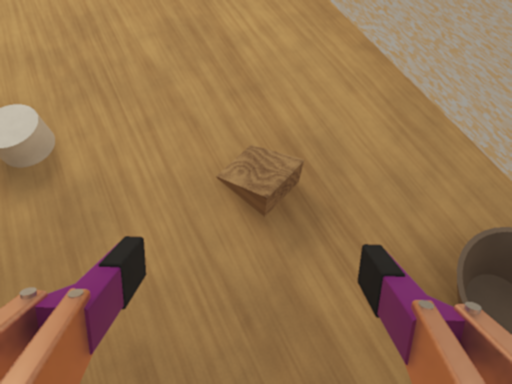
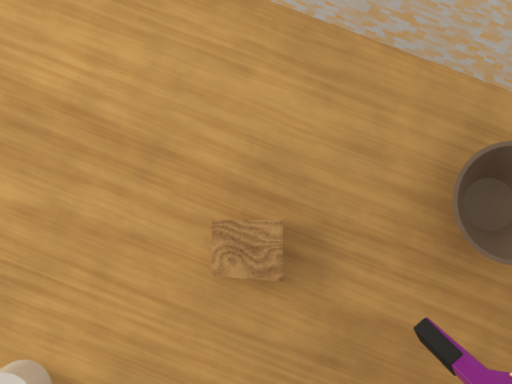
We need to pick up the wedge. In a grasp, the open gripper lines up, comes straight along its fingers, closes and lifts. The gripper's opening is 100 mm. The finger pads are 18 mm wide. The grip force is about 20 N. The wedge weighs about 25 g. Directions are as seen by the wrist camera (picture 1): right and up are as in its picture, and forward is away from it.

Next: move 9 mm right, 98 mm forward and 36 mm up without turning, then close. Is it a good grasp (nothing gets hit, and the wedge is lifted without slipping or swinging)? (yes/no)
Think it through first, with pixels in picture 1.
Open fingertips: [199, 184] and [330, 189]
Their height above the table: 20 mm
Way in: clear.
The fingers overlap it by 19 mm from their tips.
They meet a corner or a slope.
That's too steep for friction to hold.
Answer: no

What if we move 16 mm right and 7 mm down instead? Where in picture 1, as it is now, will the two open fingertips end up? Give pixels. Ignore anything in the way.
[179, 270] and [392, 277]

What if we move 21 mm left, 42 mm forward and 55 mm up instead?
[134, 150] and [302, 156]

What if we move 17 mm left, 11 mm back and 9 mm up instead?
[97, 240] and [326, 248]

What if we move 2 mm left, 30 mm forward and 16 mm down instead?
[160, 274] and [339, 280]

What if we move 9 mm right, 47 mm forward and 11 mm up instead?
[185, 223] and [349, 228]

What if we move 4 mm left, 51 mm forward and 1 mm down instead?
[166, 242] and [327, 248]

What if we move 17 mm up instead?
[145, 220] and [359, 227]

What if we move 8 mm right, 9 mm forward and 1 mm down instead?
[167, 255] and [370, 262]
